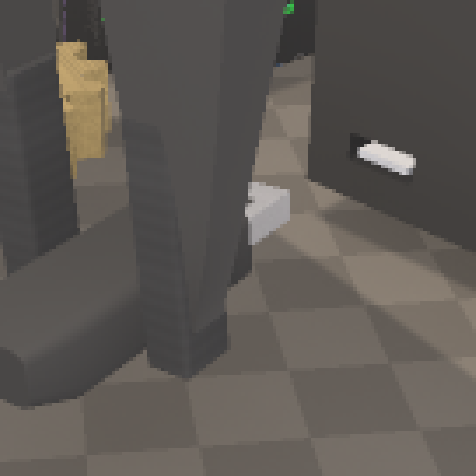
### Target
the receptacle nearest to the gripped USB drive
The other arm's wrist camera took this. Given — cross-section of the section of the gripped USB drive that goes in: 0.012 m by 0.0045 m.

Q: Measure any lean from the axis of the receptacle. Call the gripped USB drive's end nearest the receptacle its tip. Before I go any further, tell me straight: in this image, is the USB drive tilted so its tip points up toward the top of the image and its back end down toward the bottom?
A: Yes
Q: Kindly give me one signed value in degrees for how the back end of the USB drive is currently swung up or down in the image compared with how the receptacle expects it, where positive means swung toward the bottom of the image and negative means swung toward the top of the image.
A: +5°
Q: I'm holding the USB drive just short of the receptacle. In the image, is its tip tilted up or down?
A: Up
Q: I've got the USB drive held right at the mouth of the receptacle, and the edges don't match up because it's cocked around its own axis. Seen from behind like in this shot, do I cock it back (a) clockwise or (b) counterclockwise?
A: a
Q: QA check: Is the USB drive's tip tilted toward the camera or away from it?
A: The tip is tilted 6° away from the camera.
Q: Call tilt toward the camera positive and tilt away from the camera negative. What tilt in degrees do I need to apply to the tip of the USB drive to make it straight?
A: +6°
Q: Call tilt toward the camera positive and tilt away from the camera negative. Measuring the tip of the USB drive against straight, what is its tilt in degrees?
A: -6°
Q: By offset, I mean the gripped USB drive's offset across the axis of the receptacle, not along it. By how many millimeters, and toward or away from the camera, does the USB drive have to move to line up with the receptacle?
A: 2.8 mm away from the camera.
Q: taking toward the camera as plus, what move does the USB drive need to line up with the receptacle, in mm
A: -2.8 mm
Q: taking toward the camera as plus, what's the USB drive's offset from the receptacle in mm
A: +2.8 mm
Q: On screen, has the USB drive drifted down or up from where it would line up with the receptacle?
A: Up
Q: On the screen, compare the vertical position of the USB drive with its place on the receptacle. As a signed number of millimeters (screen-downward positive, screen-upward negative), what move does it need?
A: +3.4 mm
